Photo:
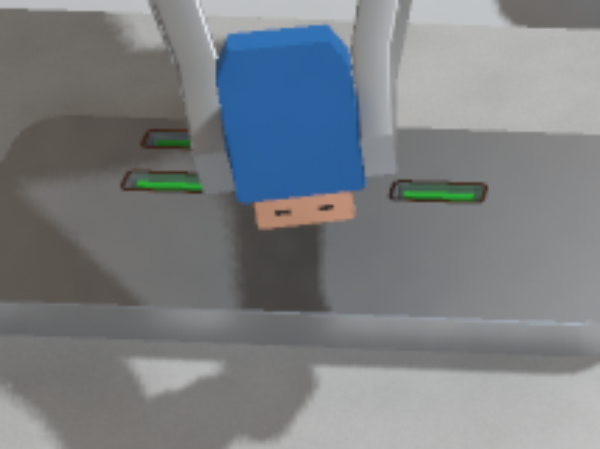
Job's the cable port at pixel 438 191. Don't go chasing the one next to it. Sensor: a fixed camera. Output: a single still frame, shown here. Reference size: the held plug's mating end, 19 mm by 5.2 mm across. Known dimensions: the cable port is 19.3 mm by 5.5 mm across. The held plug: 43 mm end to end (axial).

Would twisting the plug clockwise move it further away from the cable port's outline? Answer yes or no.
No

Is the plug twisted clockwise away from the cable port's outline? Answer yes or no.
No

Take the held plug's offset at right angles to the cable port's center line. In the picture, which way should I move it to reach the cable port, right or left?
right

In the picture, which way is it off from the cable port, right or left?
left

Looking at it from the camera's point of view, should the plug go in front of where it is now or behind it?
behind
